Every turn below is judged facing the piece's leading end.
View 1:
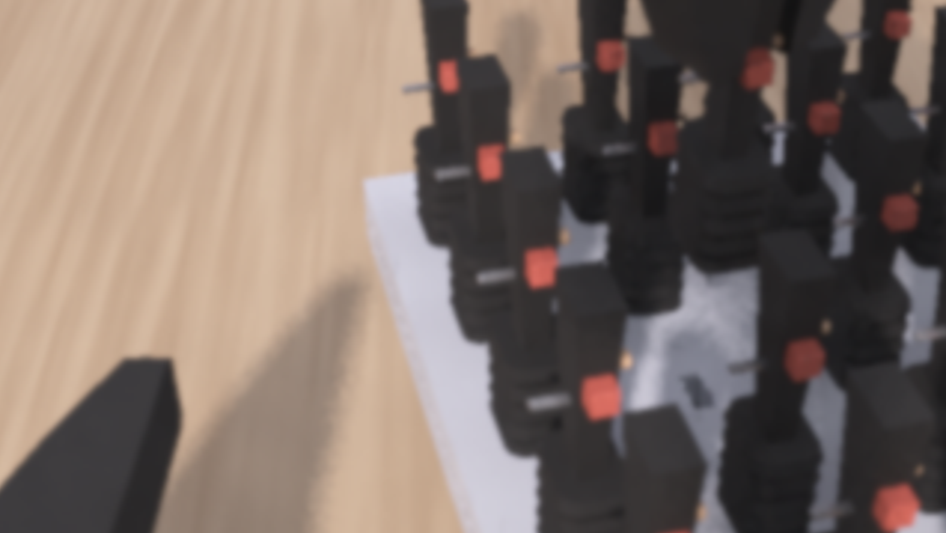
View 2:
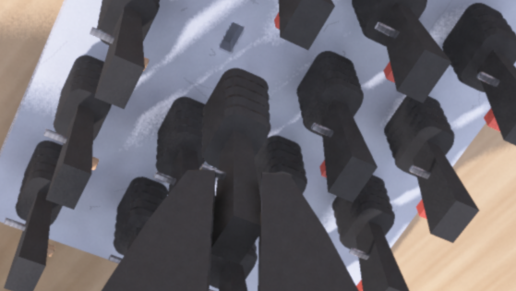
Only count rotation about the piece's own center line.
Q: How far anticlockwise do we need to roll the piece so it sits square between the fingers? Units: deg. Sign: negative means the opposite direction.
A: -25
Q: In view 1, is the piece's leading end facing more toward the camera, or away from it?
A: away
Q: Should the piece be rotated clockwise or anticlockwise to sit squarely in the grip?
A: clockwise
